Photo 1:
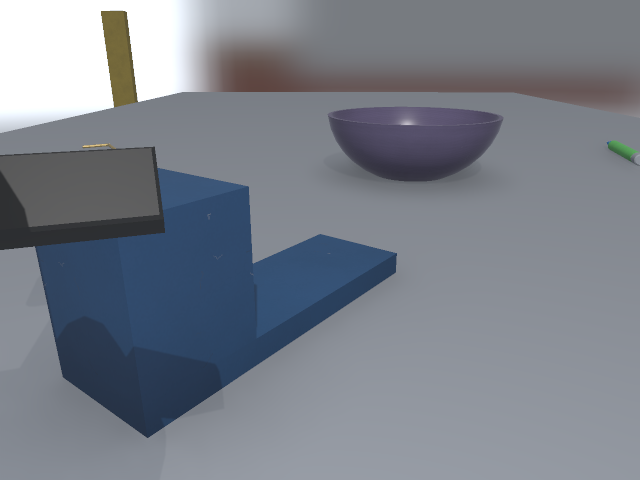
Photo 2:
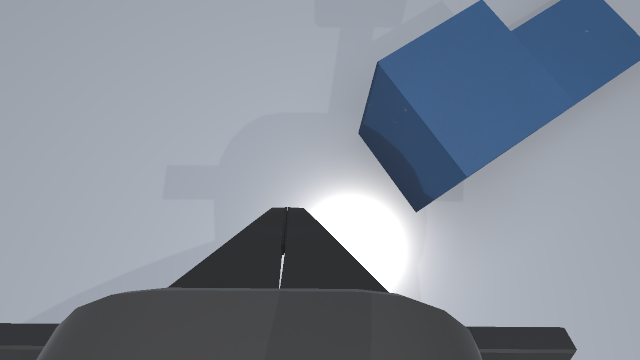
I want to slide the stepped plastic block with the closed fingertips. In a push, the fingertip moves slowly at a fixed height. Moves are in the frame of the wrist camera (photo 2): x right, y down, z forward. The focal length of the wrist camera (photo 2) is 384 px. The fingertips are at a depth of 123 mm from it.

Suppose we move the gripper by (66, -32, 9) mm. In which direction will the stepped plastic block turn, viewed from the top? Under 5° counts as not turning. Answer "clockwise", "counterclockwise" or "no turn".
counterclockwise
